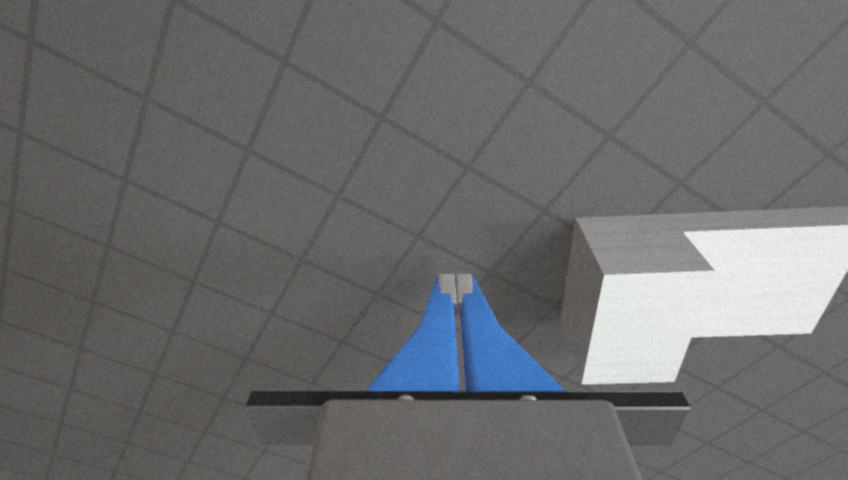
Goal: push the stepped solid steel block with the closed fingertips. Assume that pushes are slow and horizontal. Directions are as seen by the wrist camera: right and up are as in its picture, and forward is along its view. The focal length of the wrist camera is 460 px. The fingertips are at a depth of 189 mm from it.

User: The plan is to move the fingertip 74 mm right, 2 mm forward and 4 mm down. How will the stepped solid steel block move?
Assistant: It slides along with almost no turn.
